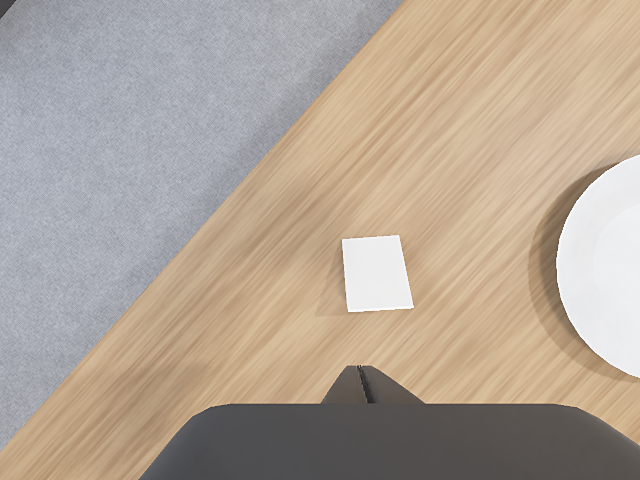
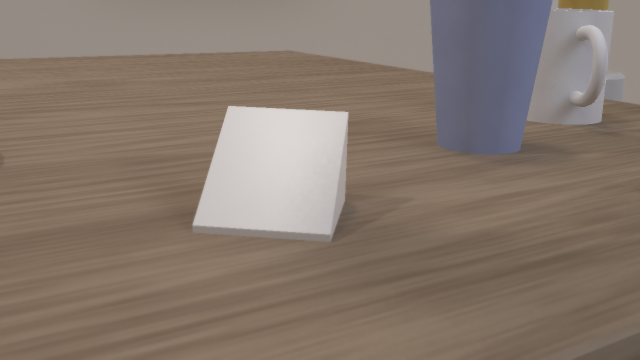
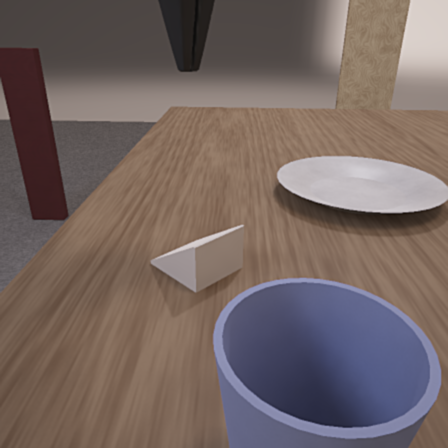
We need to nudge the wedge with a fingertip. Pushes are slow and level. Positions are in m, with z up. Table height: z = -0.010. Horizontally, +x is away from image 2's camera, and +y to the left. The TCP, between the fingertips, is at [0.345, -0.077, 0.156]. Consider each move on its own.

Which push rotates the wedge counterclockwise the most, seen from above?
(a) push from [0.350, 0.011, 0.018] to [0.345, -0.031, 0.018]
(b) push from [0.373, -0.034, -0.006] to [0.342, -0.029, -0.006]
(b)
